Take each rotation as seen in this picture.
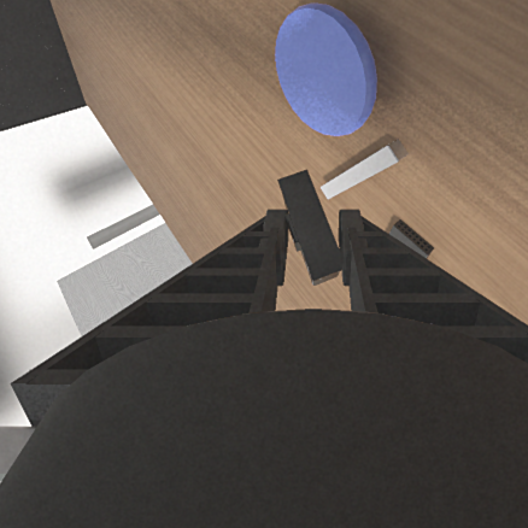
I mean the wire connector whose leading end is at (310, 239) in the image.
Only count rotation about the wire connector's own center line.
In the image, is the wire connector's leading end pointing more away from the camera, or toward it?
away
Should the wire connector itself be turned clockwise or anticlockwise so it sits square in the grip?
clockwise
